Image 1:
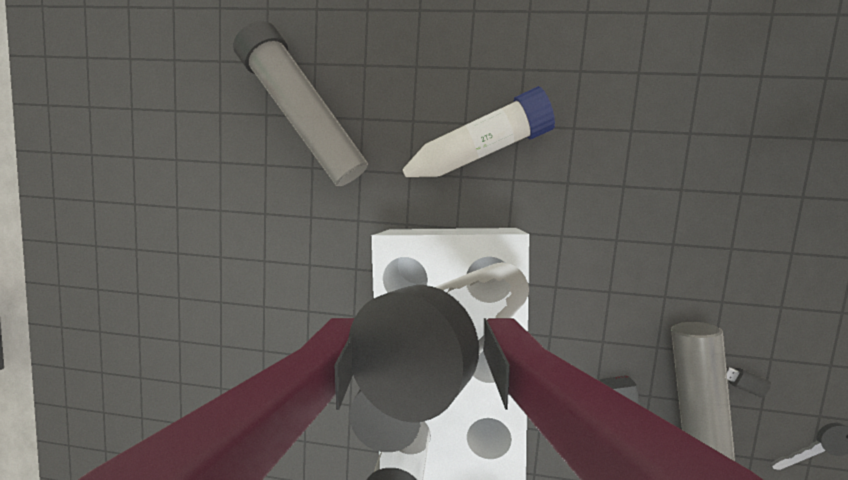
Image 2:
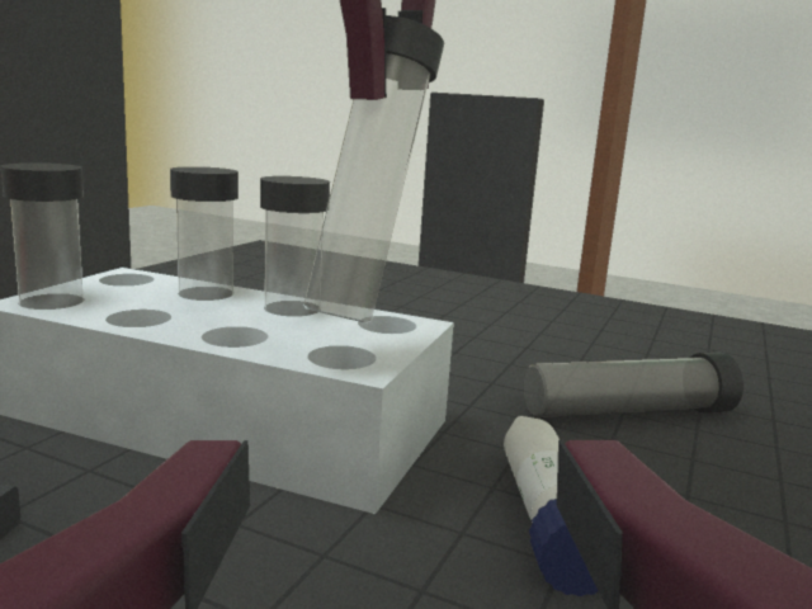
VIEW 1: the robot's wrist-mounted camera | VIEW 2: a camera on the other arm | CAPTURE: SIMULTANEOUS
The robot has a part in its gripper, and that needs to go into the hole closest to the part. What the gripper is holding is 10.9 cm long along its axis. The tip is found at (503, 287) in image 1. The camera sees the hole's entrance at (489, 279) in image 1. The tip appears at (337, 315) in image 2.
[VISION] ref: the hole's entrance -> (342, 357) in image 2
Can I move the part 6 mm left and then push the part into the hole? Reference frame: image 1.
No. Tilt the part's tail end 19° right and 3° down in the image, pivoting on its tip. Then make that move, and push it straight in.
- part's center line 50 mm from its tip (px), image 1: (474, 307)
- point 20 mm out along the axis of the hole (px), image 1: (491, 288)
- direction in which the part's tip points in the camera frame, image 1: [0.42, -0.04, 0.90]
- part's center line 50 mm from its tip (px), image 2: (367, 186)
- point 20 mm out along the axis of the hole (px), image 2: (344, 307)
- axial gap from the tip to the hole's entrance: 18 mm
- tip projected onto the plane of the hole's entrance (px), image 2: (335, 361)
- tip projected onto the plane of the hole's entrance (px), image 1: (499, 280)
